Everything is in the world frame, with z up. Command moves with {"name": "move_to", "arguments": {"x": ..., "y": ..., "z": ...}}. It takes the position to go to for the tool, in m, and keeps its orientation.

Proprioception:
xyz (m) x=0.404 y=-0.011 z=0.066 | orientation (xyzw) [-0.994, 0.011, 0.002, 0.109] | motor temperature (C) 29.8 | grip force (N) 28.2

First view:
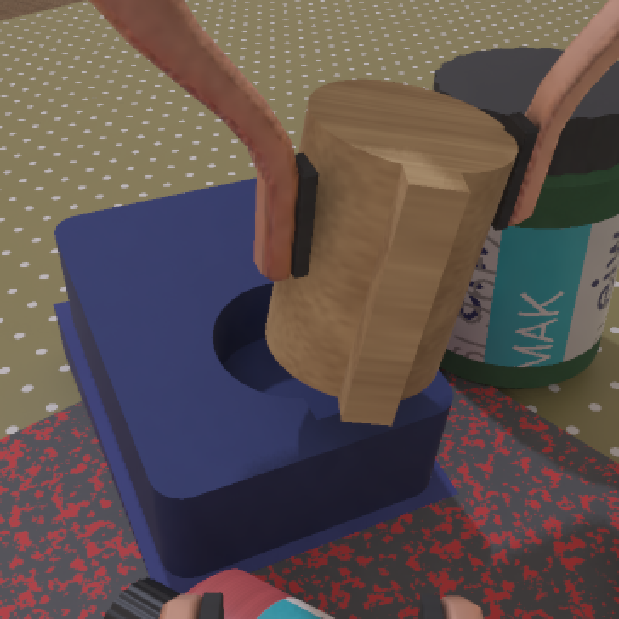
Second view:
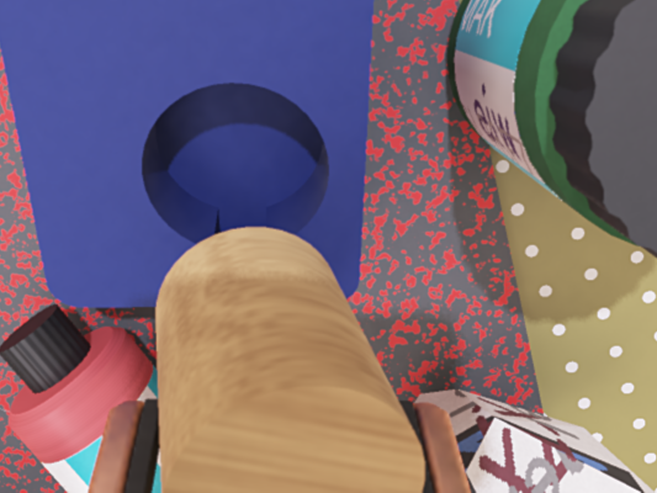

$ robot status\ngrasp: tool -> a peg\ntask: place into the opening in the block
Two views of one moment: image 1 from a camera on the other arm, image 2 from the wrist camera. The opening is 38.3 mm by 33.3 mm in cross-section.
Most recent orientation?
[-0.994, 0.011, 0.002, 0.109]
